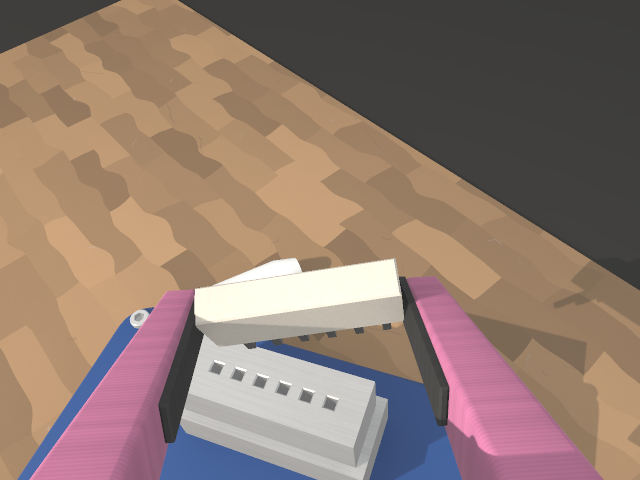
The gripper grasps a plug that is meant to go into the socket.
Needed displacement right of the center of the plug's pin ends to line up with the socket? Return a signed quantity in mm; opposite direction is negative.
-11
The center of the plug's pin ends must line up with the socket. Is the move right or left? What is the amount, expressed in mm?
left, 11 mm
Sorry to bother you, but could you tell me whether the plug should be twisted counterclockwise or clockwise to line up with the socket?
Clockwise
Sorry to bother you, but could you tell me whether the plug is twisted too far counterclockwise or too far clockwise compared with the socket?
Counterclockwise
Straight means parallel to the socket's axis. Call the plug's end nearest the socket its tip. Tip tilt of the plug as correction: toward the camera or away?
As correction, the tip should be tilted 12° toward the camera.
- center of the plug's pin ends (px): [318, 335]
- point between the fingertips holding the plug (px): [302, 296]
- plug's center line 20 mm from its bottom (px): [297, 296]
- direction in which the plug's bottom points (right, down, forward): [0.16, 0.44, 0.88]
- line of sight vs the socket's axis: 28 deg
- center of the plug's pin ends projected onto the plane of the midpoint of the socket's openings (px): [325, 371]
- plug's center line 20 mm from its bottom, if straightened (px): [306, 270]
